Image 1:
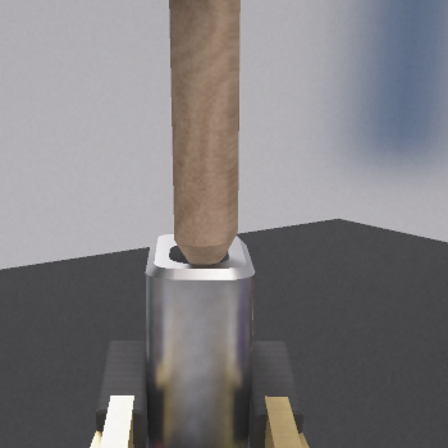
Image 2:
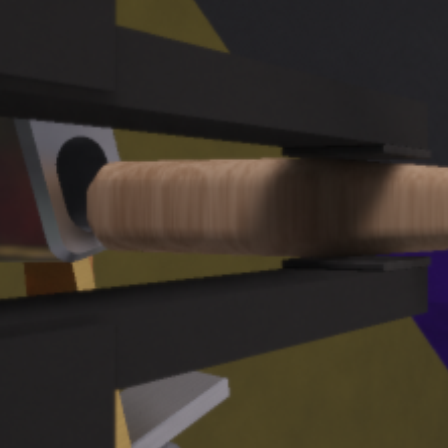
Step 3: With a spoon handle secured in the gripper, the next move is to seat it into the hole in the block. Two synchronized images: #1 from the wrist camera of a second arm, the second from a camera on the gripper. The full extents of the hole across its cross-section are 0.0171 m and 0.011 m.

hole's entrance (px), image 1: [198, 253]
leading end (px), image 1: [206, 257]
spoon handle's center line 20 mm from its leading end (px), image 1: [206, 142]
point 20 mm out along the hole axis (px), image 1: [200, 140]
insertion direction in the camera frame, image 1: [0.00, 0.92, 0.38]
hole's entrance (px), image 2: [87, 183]
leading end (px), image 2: [100, 206]
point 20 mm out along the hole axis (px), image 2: [175, 180]
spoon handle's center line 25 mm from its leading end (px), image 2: [210, 207]
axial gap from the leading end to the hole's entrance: 0.03 cm
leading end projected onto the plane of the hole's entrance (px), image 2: [99, 206]
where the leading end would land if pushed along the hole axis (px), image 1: [206, 259]

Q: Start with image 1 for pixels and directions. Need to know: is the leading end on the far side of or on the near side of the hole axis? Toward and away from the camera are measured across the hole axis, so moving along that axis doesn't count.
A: near side

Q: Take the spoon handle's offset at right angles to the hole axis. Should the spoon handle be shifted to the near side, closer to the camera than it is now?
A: No

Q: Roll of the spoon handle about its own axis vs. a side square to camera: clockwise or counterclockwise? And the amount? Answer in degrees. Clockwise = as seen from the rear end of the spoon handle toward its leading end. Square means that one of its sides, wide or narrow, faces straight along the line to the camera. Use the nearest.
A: 14 degrees clockwise

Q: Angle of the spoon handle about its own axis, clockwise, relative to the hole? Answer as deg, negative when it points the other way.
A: 15
